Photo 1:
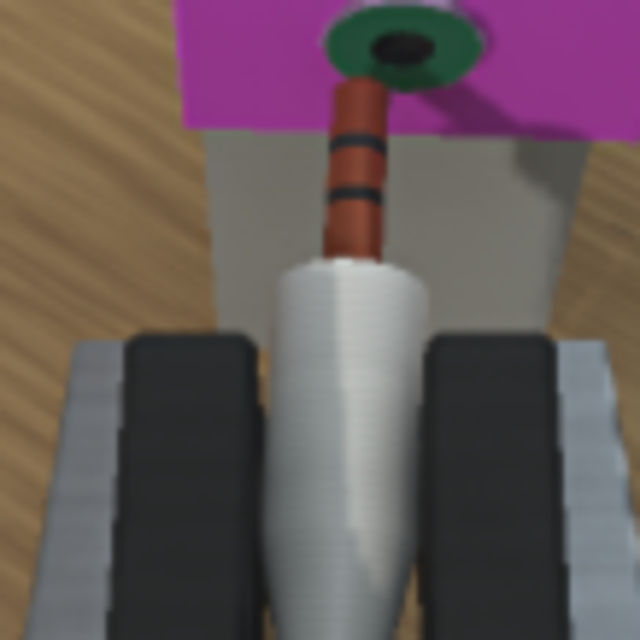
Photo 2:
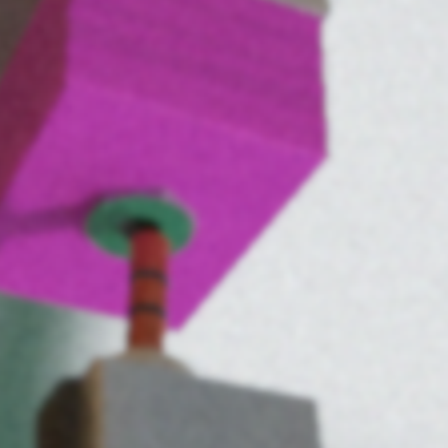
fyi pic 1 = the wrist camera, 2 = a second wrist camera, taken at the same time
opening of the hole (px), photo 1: [402, 49]
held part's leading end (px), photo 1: [361, 86]
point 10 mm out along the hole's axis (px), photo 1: [401, 189]
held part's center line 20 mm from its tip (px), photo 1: [346, 389]
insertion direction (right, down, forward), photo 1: [0.01, -0.88, 0.47]
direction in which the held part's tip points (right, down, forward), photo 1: [0.04, -0.90, 0.43]
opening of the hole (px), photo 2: [140, 229]
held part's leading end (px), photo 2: [150, 240]
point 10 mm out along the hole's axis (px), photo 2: [137, 326]
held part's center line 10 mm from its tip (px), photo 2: [145, 337]
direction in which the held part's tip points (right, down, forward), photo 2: [0.03, -0.84, 0.54]
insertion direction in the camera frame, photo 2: [0.01, -0.86, 0.51]
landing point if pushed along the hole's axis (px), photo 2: [151, 213]
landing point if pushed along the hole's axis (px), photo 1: [361, 47]
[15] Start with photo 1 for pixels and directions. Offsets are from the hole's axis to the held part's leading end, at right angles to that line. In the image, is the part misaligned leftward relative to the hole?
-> Yes
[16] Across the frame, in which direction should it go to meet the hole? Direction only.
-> right
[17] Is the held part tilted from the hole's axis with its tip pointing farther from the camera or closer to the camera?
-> closer
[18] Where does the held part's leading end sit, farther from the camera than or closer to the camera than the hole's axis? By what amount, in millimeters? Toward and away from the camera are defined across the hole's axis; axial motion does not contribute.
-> 0.0 mm
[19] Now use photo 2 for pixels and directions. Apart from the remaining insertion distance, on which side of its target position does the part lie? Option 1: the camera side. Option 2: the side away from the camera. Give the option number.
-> 1
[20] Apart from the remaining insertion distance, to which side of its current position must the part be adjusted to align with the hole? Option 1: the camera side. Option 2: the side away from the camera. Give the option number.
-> 2
